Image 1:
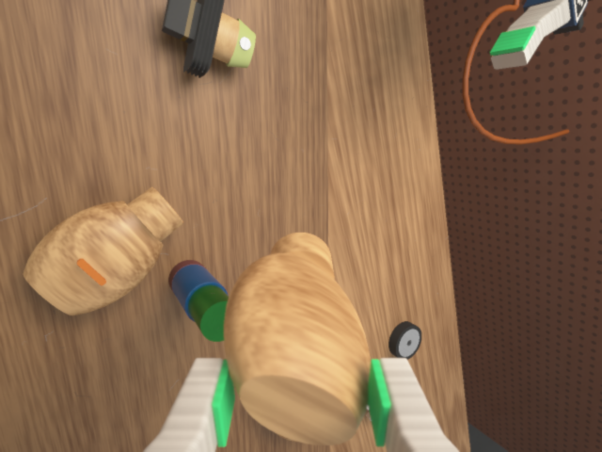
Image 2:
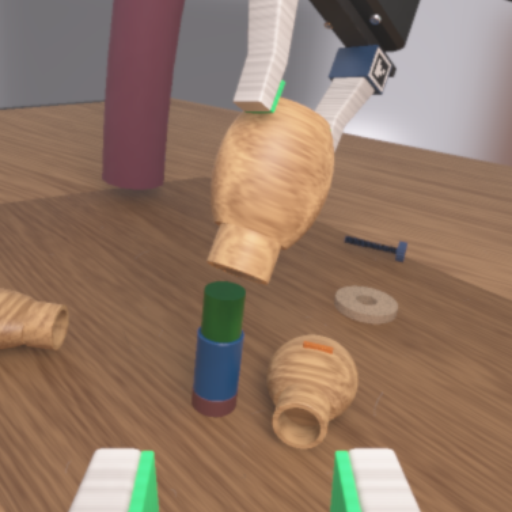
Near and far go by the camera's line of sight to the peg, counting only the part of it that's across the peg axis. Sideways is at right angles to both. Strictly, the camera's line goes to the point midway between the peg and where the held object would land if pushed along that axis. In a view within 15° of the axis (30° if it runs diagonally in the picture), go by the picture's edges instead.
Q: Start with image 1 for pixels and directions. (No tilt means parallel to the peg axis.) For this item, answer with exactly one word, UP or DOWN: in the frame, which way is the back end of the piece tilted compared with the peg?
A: DOWN
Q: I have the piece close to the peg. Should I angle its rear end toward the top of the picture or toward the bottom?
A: Top
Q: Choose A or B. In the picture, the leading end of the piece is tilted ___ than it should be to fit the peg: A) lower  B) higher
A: B
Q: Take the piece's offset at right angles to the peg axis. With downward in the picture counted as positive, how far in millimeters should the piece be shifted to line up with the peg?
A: +44 mm
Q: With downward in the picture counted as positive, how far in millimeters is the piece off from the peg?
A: -44 mm
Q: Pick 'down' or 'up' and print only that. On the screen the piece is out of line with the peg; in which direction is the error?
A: up
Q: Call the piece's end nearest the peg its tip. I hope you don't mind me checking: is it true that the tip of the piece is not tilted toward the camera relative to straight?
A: Yes
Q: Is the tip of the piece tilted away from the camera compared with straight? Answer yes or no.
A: yes
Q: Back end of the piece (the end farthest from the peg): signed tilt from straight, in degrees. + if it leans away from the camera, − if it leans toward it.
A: -13.3°
